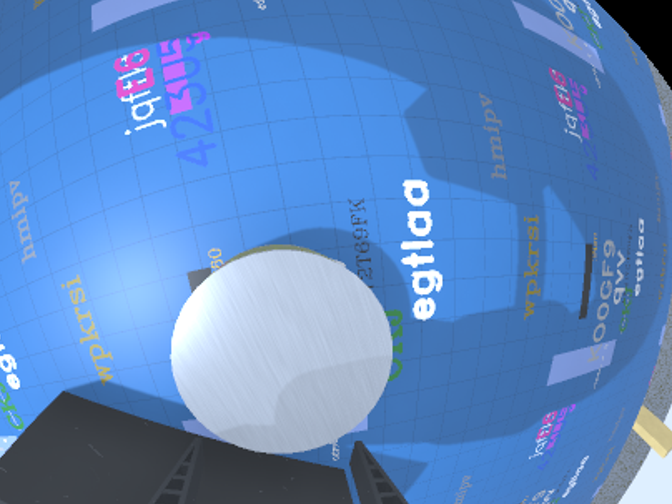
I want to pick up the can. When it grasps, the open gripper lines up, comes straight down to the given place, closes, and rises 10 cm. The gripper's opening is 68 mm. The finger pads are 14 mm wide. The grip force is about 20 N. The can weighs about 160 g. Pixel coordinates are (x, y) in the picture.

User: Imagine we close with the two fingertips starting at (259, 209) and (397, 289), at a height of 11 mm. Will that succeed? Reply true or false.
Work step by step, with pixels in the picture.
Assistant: Way in: clear.
The fingers overlap it by 24 mm from their tips.
They only catch its edge, so the first finger pushes it aside.
Answer: false
